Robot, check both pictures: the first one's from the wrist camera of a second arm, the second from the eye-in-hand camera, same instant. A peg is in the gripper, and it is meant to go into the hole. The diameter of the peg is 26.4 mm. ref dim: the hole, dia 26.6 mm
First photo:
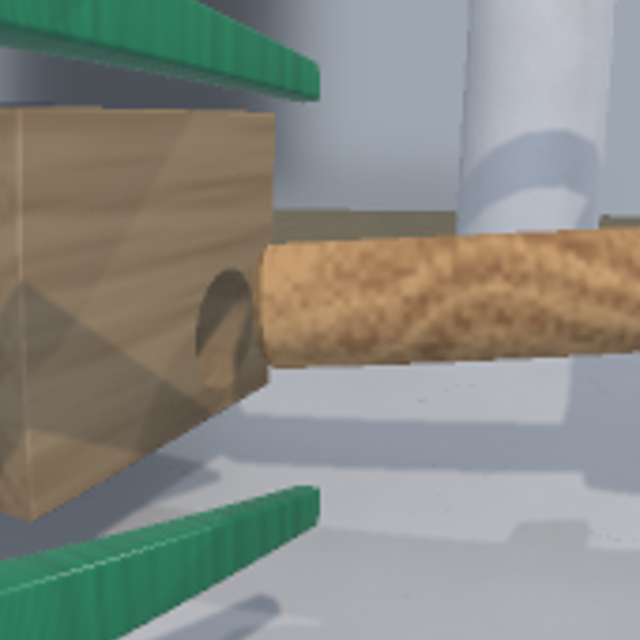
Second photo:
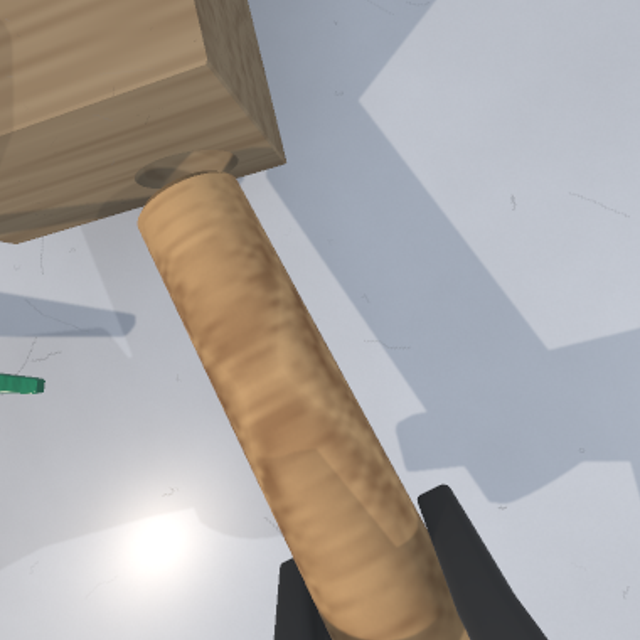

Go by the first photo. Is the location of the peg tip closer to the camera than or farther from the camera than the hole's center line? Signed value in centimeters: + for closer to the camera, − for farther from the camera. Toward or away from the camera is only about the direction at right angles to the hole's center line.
+0.14

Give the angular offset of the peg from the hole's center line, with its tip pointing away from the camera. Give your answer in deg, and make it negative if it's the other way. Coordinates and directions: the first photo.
-14

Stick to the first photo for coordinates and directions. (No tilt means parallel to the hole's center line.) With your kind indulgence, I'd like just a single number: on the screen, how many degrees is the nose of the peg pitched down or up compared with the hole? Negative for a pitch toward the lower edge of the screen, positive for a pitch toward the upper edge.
-9°

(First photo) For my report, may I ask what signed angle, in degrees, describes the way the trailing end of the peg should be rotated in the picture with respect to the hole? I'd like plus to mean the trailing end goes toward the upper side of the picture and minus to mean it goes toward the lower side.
-9°

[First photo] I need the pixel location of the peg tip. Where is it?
x=263, y=307

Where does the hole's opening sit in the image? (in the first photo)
x=226, y=329

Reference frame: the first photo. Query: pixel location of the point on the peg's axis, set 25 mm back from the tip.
x=381, y=302

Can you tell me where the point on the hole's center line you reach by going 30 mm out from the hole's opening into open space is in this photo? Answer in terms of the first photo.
x=356, y=347

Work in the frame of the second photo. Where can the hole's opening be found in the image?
x=187, y=170

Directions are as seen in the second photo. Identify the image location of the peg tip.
x=185, y=199

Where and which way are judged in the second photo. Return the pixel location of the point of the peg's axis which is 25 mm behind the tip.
x=230, y=288

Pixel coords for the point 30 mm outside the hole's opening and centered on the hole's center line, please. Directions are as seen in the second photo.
x=212, y=285

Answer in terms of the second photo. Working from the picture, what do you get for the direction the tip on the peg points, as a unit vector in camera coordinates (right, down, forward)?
[-0.45, -0.85, 0.27]

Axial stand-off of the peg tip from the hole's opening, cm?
0.88 cm

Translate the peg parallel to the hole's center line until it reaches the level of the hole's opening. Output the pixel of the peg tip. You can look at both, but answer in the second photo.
x=178, y=164

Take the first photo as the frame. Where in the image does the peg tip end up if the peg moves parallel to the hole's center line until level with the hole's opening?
x=226, y=302
